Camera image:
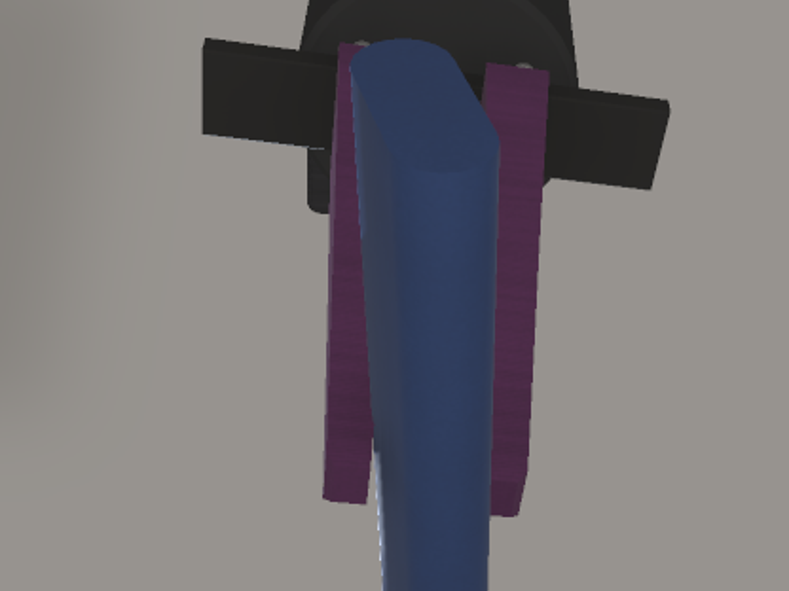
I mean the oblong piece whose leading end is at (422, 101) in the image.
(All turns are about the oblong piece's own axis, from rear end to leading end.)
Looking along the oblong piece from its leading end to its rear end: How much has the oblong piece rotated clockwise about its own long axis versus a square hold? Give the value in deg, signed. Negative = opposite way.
-18
